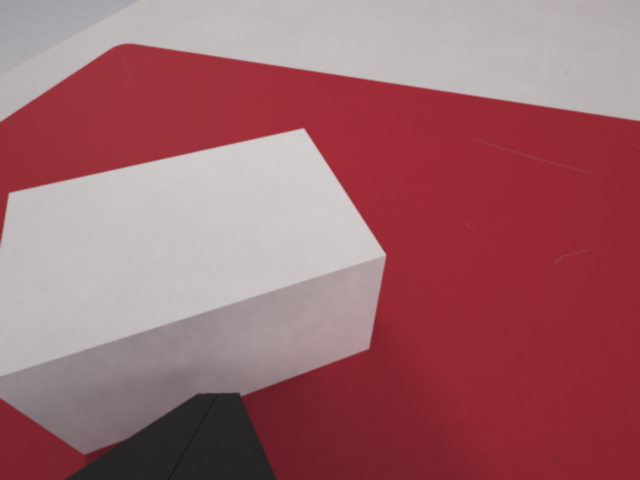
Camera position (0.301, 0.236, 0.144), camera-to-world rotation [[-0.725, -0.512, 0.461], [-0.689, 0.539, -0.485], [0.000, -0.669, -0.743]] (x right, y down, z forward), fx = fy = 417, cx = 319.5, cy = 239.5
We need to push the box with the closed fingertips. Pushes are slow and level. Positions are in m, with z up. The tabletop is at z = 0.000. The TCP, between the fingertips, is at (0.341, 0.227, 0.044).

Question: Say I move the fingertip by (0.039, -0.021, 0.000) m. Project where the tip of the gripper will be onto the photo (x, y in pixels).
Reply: (199, 274)

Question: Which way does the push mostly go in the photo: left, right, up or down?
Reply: up

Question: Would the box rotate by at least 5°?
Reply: No.
